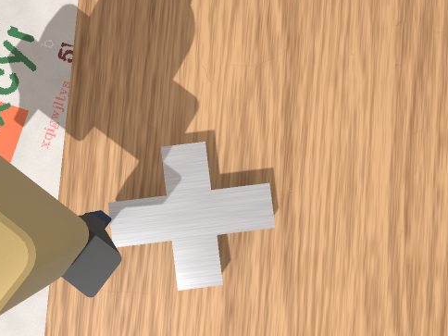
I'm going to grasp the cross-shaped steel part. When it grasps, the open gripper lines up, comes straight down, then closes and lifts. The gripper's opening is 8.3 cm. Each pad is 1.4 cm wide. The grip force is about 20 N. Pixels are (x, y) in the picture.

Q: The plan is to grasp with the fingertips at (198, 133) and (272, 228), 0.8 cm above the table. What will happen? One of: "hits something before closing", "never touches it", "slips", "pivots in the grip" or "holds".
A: slips
